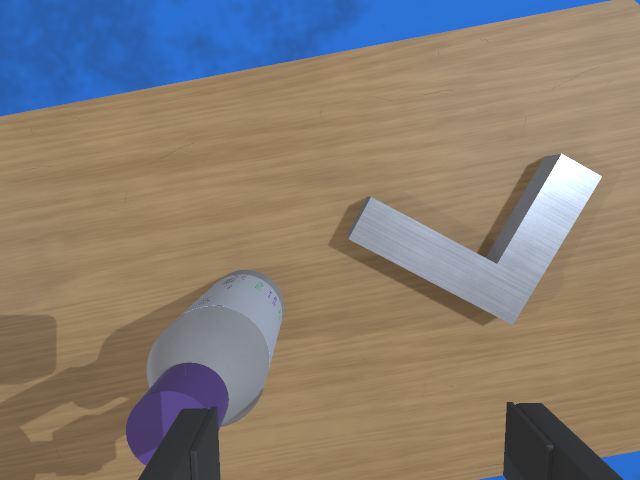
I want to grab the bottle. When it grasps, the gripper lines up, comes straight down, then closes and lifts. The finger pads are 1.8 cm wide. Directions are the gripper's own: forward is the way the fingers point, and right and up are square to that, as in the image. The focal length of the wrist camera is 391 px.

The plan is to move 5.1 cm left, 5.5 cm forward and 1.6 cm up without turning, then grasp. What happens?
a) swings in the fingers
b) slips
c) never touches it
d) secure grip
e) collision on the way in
c

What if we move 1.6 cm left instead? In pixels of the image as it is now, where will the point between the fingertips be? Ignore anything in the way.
[289, 441]

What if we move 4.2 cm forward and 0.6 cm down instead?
[347, 379]

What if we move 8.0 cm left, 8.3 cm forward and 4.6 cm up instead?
[149, 217]
